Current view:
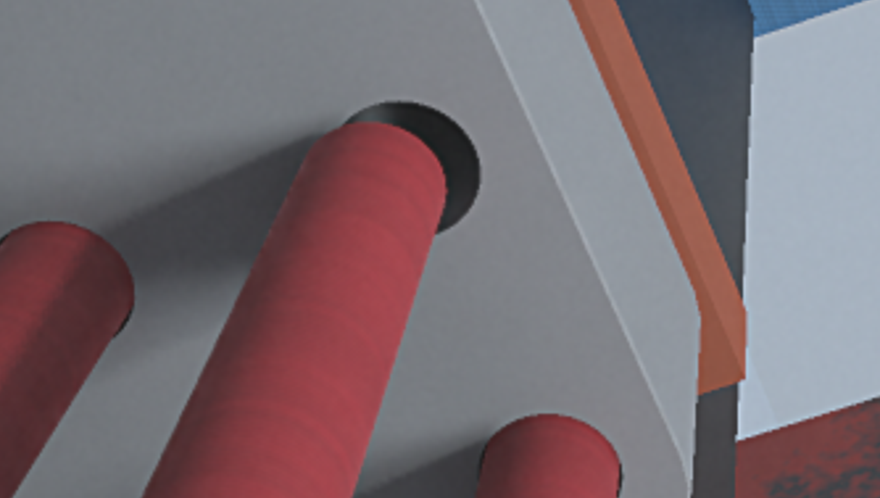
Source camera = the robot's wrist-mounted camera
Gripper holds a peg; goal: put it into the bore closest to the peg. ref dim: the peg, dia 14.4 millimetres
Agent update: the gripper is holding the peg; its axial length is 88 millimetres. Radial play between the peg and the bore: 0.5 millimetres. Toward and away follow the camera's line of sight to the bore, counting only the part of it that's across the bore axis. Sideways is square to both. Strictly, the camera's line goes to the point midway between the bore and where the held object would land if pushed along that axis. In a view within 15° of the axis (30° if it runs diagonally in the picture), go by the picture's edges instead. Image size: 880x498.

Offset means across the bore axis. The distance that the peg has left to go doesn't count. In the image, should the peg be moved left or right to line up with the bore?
Right
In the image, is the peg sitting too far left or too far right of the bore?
Left
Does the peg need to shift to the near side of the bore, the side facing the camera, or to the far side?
near
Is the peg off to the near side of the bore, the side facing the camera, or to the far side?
far
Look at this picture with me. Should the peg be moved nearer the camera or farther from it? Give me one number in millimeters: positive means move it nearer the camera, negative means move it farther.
+2 mm
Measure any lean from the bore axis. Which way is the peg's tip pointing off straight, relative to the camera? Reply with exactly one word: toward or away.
toward
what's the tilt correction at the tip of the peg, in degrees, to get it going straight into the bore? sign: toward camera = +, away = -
-2.2°
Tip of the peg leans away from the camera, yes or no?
No
